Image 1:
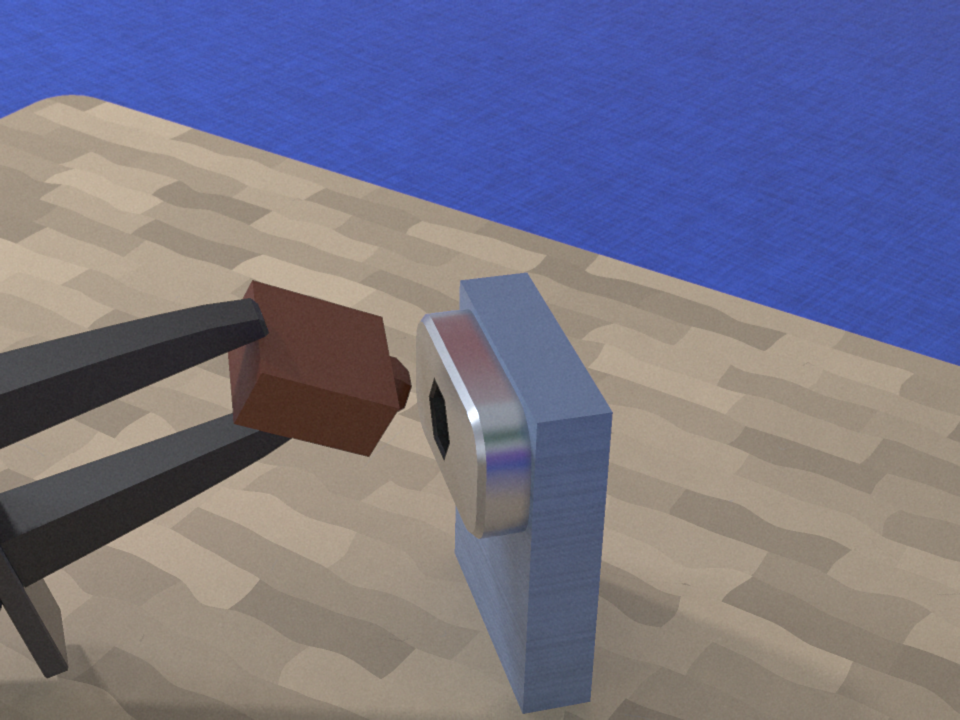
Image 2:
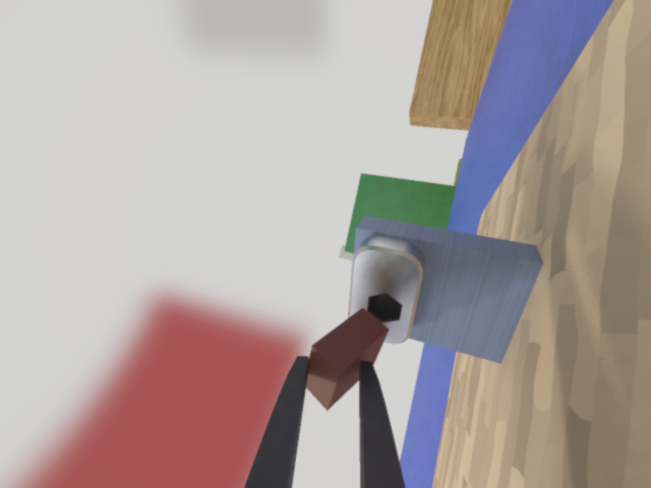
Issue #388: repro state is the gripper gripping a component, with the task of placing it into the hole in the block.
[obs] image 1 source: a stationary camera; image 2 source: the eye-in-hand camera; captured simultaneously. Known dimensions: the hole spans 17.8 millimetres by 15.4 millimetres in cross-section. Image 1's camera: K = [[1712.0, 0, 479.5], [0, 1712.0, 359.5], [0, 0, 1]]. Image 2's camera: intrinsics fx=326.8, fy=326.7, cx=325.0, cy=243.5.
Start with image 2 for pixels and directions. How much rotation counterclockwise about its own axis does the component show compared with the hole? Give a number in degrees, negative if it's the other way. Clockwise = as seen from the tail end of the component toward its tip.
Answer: -11

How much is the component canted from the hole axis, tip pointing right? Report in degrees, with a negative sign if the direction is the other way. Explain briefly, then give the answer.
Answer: Tip at x=376, y=331
30 mm back along its center line: x=335, y=366
If it were straight, that would be at x=360, y=378
The difference has a component of 28.0 px left
At about 2.32 px/mm, that's 28.0 / 2.32 = 12.1 mm
Its tail end leans asin(12.1 / 30) = 24° that way, so its tip points right
Final answer: +24

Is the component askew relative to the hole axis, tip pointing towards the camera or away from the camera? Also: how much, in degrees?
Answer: 5° towards

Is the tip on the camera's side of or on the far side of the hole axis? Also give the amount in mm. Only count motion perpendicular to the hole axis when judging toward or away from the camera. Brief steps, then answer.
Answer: Image 2: tip at x=376, y=331, hole at x=384, y=308
Image 1: tip at x=402, y=392, hole at x=439, y=419
Let g be the gap along the axis, d the offset away from image 2's camera, and s the offset to the right in image 2
s ≈ -0.2 mm
In image 2 it looks 12.2 mm out along the axis: 0.64 g + 0.77 d = 12.2
In image 1 it looks 7.8 mm out along the axis: 0.98 g + 0.16 d + 0.14 s = 7.8
Solving: g = 6.2 mm, d = 10.7 mm
Final answer: 10.7 mm to the far side
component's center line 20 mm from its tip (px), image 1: x=324, y=372
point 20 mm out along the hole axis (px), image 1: x=354, y=431
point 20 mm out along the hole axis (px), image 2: x=375, y=335
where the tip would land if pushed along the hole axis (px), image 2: x=378, y=323
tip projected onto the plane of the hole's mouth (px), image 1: x=428, y=389

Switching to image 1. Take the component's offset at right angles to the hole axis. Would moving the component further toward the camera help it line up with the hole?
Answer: Yes
